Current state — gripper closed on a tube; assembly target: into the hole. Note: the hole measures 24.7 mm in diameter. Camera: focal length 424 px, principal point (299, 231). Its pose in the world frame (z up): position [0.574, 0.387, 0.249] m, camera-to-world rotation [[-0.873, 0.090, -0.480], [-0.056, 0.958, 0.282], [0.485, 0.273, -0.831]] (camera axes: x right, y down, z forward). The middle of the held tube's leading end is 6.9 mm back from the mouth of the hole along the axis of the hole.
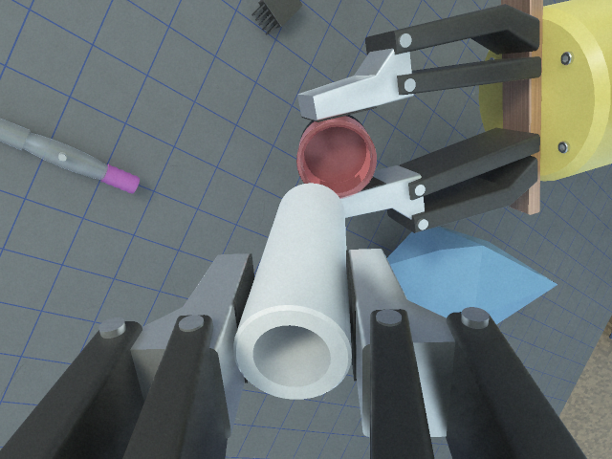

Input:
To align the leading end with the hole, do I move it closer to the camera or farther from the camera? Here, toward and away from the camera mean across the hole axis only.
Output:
closer

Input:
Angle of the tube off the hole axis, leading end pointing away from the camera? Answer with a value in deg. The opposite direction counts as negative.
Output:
-1

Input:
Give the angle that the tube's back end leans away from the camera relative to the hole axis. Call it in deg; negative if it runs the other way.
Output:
1

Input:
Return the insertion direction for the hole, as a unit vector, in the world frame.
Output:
[-0.51, -0.12, -0.85]

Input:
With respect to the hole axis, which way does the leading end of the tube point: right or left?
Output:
right

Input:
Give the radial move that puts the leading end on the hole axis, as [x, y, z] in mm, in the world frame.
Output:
[-5.6, -18.6, 6.0]

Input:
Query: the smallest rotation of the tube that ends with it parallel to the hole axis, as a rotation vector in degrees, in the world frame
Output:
[2, -2, -1]

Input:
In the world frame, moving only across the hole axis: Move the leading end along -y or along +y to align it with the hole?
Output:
-y

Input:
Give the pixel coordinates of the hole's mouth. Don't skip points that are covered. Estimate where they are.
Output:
(336, 161)

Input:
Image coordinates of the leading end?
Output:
(311, 215)

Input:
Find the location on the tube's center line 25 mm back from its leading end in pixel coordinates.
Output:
(307, 245)

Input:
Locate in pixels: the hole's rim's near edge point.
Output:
(335, 127)

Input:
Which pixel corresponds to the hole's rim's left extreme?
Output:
(302, 163)

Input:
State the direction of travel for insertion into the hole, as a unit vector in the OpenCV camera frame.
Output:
[0.04, -0.39, 0.92]

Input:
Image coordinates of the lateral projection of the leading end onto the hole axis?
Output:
(337, 166)
